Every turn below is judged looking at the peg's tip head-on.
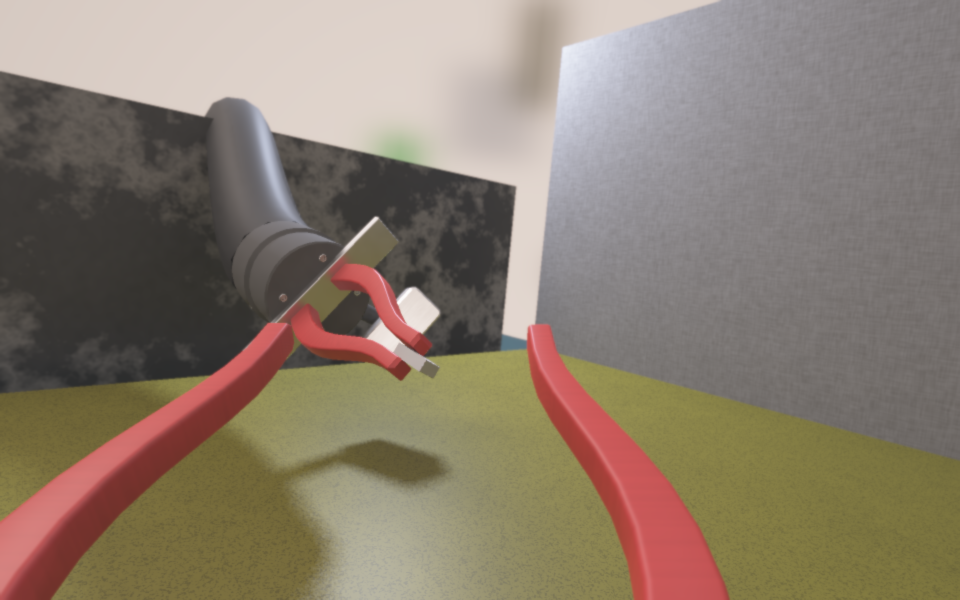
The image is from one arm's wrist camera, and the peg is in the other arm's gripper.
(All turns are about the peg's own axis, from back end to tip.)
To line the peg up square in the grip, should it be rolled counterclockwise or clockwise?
clockwise
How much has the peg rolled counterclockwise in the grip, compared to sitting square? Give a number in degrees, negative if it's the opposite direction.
+12.9
